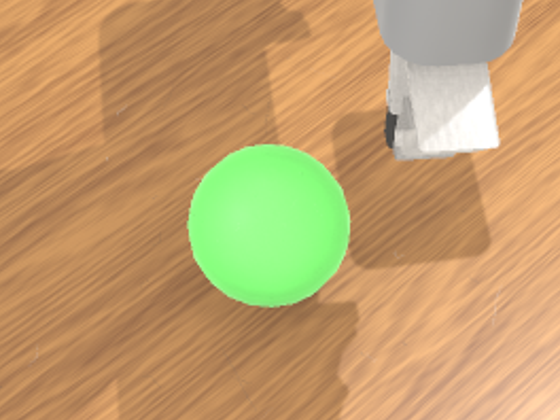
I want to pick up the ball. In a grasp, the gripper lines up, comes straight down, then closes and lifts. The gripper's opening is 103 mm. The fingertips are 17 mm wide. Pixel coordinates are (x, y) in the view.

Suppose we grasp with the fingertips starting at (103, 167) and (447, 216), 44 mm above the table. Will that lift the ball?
No.
